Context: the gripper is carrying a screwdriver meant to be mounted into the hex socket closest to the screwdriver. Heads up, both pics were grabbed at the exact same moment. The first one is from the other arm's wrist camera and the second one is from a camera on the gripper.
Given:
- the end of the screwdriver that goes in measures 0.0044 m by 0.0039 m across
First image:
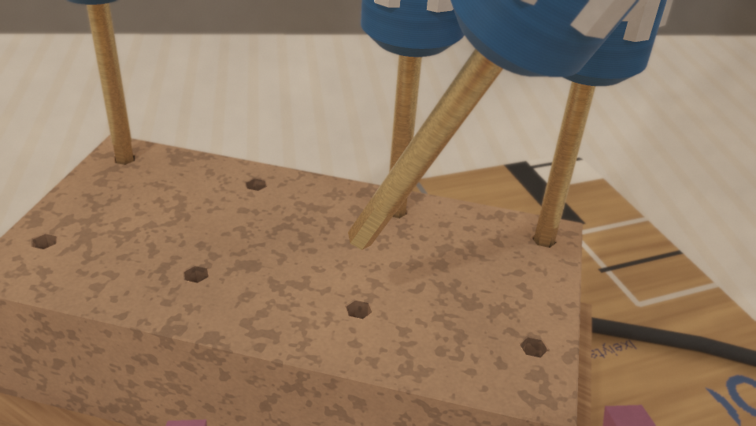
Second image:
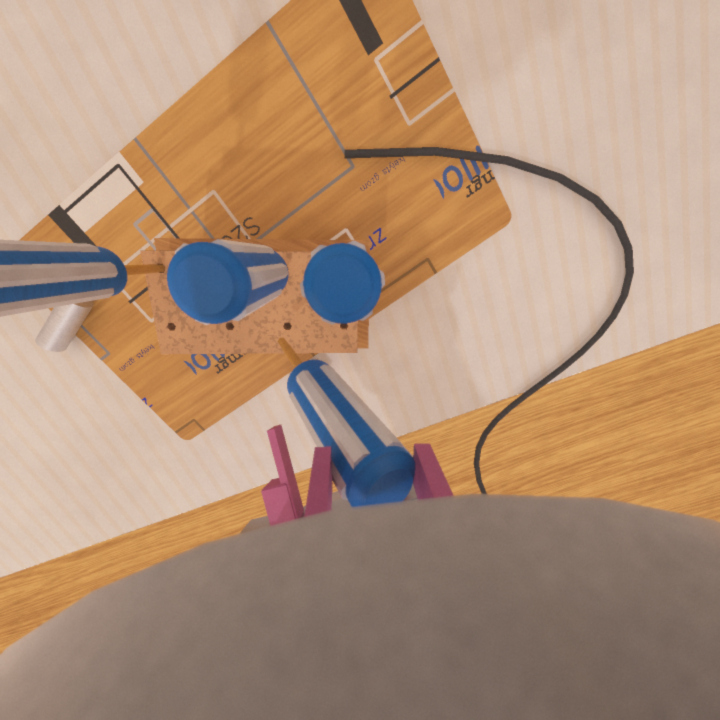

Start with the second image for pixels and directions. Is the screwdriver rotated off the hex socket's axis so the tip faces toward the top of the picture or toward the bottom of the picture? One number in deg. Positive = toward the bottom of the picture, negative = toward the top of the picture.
-7
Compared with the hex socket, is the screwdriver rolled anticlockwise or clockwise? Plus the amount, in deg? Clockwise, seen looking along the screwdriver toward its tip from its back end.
Clockwise, 1°
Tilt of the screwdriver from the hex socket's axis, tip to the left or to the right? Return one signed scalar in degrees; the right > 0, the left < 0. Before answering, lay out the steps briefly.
Tip at [281, 340]
50 mm back along its center line: [312, 384]
If it were straight, that would be at [255, 375]
The difference has a component of 53.6 px to the right
At about 2.66 px/mm, that's 53.6 / 2.66 = 20.2 mm
Its back end leans asin(20.2 / 50) = 24° that way, so its tip points to the left
=> -24
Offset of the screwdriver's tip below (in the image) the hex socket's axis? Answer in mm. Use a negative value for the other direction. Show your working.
Tip at [281, 340], hex socket at [287, 326]
Gap along the axis ≈ 19.3 mm
Pushed straight in, it lands at [287, 332]
Its miss has a component of 6.1 px toward the bottom of the picture
Scale that way ≈ 1.71 px/mm
Offset = 6.1 / 1.71 = 3.6 mm
=> 3.6
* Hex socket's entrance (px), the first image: [359, 308]
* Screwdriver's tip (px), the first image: [358, 239]
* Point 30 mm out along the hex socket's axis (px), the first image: [367, 174]
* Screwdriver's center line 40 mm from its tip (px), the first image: [483, 66]
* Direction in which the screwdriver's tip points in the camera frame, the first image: [-0.42, 0.58, 0.70]
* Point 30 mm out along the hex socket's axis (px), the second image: [276, 339]
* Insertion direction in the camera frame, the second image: [-0.05, -0.31, 0.95]
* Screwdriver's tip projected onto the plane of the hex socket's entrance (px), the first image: [354, 322]
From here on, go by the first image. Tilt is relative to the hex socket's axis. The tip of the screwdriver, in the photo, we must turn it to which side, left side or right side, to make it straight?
right
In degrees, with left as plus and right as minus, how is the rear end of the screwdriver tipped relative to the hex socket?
-22°
